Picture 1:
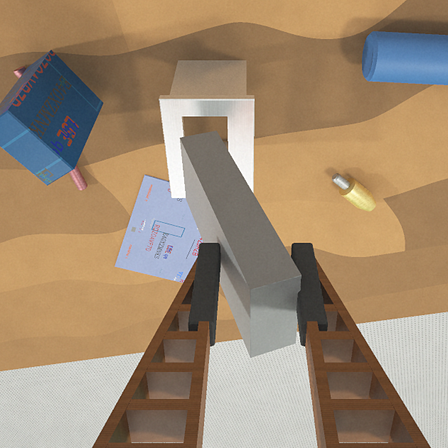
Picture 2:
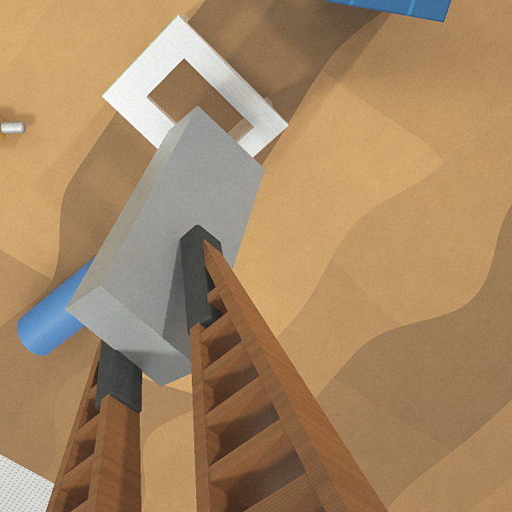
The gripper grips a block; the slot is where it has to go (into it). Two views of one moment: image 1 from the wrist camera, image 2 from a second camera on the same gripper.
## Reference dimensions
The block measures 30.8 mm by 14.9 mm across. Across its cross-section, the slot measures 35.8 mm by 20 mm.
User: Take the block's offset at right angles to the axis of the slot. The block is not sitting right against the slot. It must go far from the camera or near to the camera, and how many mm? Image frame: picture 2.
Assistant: Near to the camera, by 5.2 mm.

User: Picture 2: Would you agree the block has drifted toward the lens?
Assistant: No

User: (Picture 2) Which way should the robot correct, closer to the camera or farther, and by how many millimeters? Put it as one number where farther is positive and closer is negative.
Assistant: -5.2 mm

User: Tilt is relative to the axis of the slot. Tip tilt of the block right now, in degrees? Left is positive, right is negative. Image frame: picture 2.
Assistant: -10°

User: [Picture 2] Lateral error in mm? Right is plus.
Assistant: 7.7 mm

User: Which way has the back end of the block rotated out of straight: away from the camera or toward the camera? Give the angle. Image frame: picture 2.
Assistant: Away from the camera, 17°

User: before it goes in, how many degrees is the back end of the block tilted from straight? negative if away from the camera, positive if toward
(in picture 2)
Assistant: -17°
